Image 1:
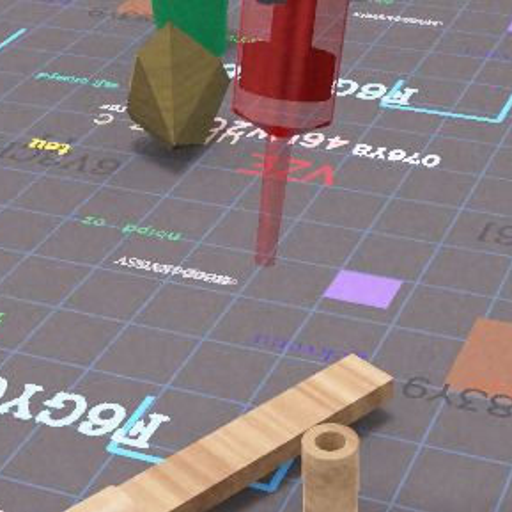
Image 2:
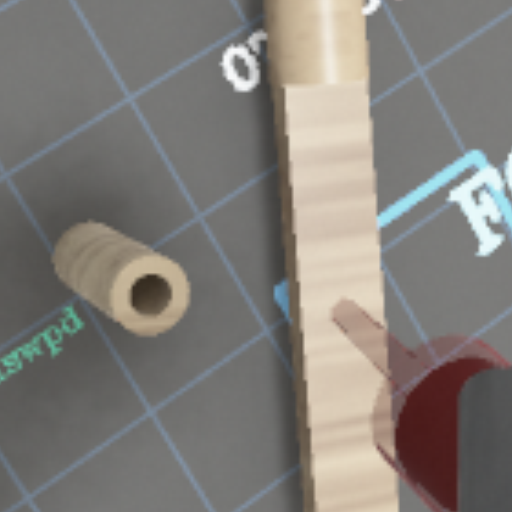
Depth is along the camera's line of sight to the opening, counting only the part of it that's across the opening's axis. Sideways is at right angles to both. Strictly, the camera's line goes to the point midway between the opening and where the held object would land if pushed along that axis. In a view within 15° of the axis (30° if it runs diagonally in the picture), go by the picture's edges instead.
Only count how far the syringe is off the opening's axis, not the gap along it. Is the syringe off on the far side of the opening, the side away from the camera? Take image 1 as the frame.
Yes
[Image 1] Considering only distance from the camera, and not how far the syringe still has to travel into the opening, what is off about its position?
It is too far from the camera
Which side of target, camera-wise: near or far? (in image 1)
Far.
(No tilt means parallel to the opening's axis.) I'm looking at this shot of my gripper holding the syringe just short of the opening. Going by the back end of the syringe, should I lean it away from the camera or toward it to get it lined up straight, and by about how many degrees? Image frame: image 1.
Toward the camera, 13°
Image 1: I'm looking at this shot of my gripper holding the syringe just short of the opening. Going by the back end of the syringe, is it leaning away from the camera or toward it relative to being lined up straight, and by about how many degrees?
Away from the camera, 13°
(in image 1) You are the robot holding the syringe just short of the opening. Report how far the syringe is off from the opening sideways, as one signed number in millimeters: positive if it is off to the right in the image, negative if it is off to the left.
-10.5 mm
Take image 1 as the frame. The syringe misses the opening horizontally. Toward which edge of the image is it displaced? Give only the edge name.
left
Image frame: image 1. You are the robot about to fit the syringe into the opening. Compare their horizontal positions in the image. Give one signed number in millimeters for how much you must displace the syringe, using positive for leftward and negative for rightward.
-10.5 mm
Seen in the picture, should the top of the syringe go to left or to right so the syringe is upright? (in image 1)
left
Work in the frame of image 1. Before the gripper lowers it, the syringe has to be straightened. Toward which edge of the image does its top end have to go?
Left
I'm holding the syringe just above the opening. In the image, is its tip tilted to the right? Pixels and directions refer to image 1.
No
